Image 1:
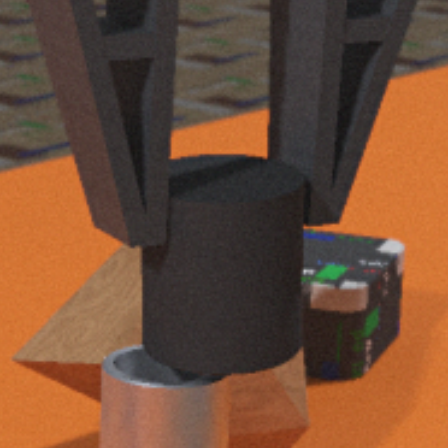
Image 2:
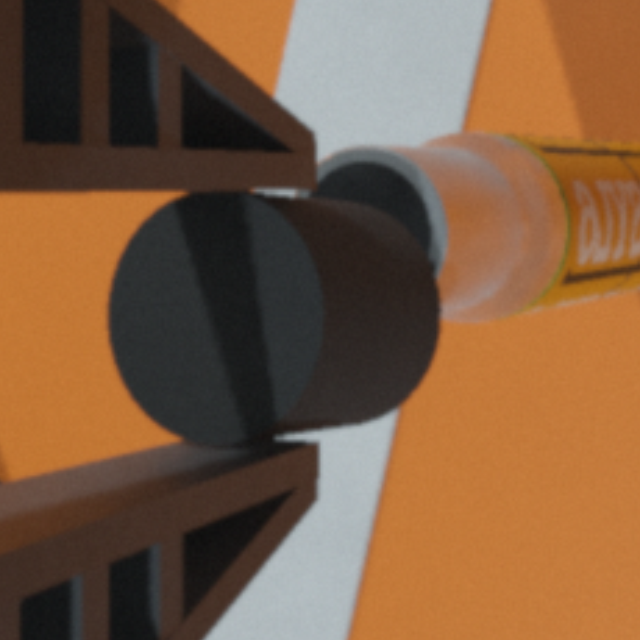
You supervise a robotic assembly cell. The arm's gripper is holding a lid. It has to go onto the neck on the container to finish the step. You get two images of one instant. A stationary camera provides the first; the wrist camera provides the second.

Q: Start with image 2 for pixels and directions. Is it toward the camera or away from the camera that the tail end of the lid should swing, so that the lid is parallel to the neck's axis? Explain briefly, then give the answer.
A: If it were straight, the lid would be seen about 26° from end-on
It's seen about 28° from end-on
Its tail end leans 28 - 26 = 2° away from the camera, so its leading end points toward the camera
Answer: toward
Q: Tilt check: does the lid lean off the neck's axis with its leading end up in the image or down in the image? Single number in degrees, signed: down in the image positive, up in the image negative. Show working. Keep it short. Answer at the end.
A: Leading end at [341, 313]
20 mm back along its center line: [214, 315]
If it were straight, that would be at [222, 332]
The difference has a component of 17.9 px up in the image
At about 13.89 px/mm, that's 17.9 / 13.89 = 1.3 mm
Its tail end leans asin(1.3 / 20) = 4° that way, so its leading end points down in the image
Answer: 4
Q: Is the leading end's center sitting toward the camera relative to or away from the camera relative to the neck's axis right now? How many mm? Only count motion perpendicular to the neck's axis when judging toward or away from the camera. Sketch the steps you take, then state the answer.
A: Image 2: leading end at [341, 313], neck at [363, 233]
Image 1: leading end at [221, 345], neck at [166, 363]
Let g be the gap along the axis, d the offset away from image 2's camera, and s the offset downward in image 2
s ≈ 6.3 mm
In image 2 it looks 2.3 mm out along the axis: 0.42 g + 0.91 d - 0.05 s = 2.3
In image 1 it looks 2.4 mm out along the axis: 0.94 g - 0.27 d + 0.19 s = 2.4
Solving: g = 1.9 mm, d = 2.0 mm
Answer: away, 2.0 mm
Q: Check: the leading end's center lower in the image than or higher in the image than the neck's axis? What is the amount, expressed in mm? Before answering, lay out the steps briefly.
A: Leading end at [341, 313], neck at [363, 233]
Gap along the axis ≈ 1.8 mm
Pushed straight on, it lands at [350, 311]
Its miss has a component of 76.0 px down in the image
Scale that way ≈ 11.98 px/mm
Offset = 76.0 / 11.98 = 6.3 mm
Answer: lower, 6.3 mm
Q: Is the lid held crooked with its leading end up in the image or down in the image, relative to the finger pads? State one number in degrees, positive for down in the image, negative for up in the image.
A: 3
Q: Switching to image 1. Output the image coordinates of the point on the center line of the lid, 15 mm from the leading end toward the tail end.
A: [222, 223]
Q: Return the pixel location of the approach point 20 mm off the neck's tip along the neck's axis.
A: [172, 196]
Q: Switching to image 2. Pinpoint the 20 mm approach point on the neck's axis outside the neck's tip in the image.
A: [249, 241]
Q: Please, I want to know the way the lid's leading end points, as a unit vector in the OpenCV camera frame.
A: [0.48, 0.11, 0.87]
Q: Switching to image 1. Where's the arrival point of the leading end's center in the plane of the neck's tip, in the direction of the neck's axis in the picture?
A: [221, 360]
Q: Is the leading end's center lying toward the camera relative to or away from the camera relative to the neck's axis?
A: away
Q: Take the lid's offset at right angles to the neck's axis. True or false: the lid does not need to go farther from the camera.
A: True
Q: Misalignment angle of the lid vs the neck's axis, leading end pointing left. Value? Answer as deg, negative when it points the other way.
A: -2
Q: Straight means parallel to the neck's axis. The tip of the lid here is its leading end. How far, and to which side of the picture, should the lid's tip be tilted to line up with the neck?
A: 2° to the left
